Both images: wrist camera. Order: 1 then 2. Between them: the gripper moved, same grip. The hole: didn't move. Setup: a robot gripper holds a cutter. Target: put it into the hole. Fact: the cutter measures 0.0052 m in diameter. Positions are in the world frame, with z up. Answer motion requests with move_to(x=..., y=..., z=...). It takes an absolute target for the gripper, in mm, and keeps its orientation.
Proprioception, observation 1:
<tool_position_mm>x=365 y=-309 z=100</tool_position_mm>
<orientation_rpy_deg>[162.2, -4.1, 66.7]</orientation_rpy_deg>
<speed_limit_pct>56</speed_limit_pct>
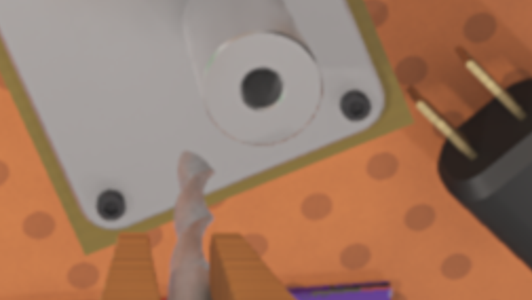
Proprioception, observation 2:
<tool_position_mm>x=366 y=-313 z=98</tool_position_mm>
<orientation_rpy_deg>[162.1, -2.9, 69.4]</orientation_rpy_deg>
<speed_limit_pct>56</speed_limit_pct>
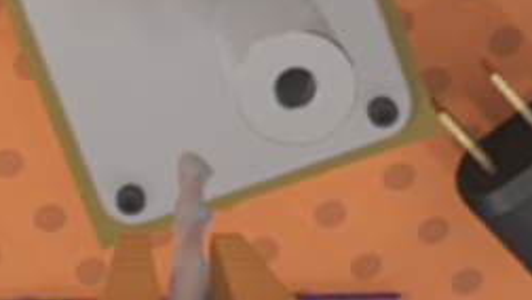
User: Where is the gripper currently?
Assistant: x=366 y=-313 z=98

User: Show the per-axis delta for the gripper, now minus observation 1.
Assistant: x=1 y=-4 z=-2
